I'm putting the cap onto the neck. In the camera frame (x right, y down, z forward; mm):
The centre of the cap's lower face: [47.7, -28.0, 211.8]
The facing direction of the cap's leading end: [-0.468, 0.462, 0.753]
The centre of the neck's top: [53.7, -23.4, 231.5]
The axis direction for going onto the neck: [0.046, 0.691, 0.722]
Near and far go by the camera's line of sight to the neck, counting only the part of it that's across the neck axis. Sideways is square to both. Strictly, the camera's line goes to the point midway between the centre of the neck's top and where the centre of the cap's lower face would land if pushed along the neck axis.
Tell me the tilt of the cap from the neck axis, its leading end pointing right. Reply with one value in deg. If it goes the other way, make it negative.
-33
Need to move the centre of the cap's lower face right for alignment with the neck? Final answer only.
Yes
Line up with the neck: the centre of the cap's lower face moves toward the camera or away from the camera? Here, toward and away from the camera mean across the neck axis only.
Away
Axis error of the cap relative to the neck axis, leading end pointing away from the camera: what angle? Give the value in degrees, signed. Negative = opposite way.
4
